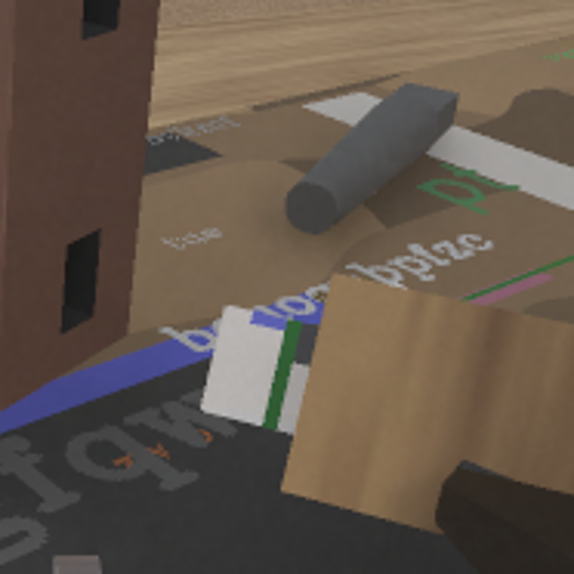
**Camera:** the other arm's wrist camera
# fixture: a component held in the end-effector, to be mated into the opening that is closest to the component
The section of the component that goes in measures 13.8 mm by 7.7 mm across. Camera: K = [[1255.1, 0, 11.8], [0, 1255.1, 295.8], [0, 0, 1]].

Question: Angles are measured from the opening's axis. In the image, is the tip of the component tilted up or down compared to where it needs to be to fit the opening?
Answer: down
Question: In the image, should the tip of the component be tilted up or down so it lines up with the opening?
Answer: up
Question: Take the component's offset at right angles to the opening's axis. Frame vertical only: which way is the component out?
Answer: Toward the bottom
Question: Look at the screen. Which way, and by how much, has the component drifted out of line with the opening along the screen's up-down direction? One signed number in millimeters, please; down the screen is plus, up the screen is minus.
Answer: +2.5 mm
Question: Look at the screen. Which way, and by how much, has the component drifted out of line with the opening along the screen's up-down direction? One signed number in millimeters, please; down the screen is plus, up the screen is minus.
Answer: +2.5 mm
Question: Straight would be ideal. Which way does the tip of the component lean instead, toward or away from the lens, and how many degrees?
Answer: Toward the lens, 16°
